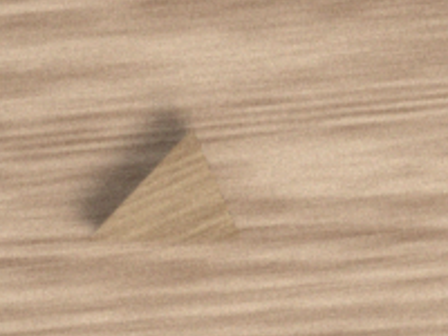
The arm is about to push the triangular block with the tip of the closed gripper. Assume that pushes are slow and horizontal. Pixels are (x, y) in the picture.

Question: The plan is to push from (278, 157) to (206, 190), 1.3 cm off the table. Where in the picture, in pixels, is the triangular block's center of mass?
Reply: (175, 202)

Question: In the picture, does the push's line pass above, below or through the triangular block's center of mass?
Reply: Through it

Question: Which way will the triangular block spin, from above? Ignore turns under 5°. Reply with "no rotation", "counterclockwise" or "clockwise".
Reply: no rotation
